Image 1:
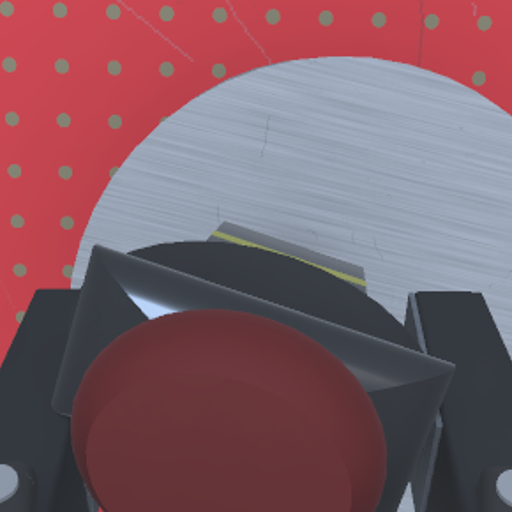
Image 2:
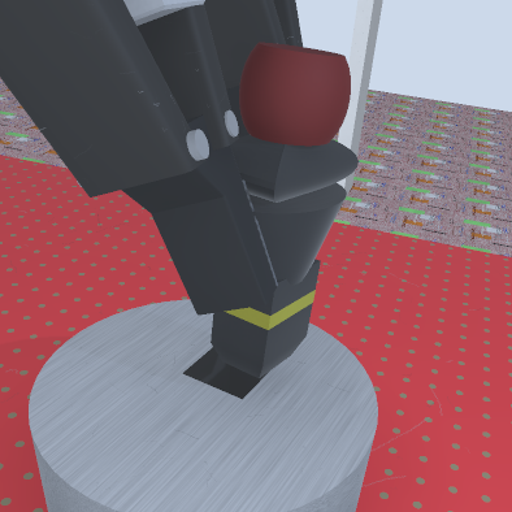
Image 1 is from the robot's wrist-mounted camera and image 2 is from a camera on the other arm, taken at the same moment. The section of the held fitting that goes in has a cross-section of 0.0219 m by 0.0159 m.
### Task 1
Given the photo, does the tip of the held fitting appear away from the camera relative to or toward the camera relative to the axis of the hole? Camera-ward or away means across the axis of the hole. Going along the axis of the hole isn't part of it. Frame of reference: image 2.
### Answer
Toward
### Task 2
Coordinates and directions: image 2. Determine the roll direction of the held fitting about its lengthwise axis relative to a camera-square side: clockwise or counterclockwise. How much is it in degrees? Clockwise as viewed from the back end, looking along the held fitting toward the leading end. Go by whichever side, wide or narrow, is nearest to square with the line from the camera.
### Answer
29.5° clockwise
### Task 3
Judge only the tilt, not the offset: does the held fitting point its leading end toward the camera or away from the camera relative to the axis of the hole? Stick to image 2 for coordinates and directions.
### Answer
Toward
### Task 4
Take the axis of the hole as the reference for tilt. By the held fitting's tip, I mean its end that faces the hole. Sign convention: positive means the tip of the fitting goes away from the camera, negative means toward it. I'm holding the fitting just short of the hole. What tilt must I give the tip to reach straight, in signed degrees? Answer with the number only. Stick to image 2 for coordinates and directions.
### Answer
5.5
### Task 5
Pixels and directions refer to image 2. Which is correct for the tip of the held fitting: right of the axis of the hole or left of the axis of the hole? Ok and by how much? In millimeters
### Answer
5.6 mm right
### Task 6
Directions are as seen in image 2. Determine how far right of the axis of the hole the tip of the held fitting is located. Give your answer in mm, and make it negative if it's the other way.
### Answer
5.6
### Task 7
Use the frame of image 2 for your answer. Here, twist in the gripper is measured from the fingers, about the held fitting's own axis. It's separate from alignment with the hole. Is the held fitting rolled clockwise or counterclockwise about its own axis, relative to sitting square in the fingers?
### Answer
Clockwise
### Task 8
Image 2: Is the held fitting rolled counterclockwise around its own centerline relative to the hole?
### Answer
No
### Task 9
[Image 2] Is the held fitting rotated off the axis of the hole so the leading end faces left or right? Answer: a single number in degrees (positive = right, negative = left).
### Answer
-3.2
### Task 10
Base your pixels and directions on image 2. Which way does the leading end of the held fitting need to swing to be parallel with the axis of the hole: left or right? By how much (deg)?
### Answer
3.2° right
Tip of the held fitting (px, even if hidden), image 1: (279, 285)
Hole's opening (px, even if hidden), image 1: (259, 316)
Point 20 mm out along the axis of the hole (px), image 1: (262, 353)
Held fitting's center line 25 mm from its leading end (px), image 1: (267, 324)
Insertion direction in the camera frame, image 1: [-0.01, -0.31, 0.95]
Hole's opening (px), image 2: (236, 362)
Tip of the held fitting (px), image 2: (257, 358)
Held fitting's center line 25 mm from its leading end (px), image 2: (270, 272)
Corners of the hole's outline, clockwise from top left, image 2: (182, 373), (231, 331), (287, 352), (242, 399)
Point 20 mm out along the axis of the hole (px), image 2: (240, 301)
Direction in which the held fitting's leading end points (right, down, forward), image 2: [-0.14, 0.86, 0.50]
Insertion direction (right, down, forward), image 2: [-0.09, 0.81, 0.58]
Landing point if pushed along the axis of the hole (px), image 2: (256, 374)
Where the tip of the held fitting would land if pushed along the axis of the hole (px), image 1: (278, 277)
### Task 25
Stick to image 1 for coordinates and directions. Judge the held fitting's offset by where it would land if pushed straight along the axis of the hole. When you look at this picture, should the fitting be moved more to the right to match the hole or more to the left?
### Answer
left
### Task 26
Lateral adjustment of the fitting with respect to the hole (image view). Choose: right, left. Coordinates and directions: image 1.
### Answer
Left
